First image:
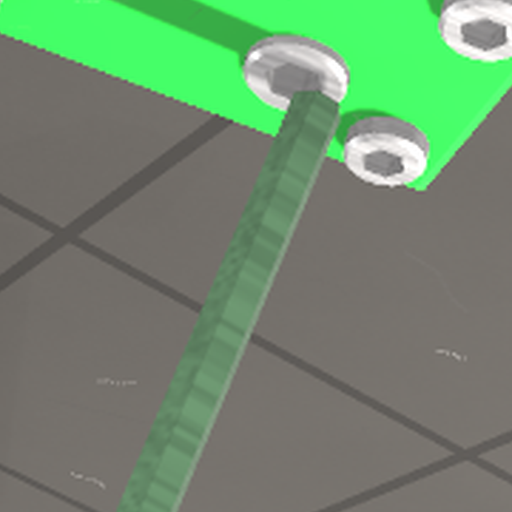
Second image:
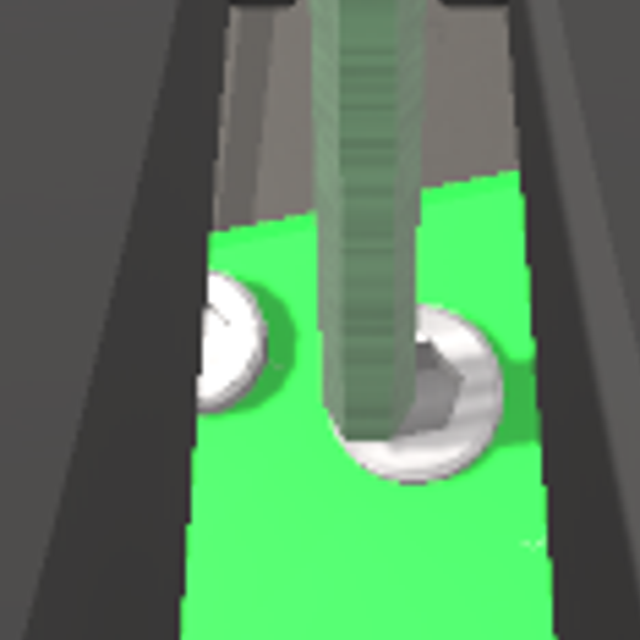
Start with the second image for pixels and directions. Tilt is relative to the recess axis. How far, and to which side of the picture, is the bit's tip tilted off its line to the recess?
5° to the left
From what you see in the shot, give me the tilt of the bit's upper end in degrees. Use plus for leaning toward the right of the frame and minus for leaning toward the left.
5°
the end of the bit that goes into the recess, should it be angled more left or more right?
right
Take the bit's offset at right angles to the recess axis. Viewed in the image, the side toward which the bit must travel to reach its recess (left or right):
Right
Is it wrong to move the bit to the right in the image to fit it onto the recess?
No
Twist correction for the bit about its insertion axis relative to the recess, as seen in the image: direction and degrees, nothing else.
counterclockwise 10°
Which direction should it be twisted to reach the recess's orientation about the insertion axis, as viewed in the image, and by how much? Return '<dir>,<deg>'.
counterclockwise,10
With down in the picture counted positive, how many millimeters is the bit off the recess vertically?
1.0 mm
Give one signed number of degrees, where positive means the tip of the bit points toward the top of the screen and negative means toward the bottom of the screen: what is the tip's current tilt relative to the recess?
-8
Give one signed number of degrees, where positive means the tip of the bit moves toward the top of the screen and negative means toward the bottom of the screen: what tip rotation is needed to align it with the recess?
8
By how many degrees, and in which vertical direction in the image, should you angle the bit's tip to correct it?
8° up
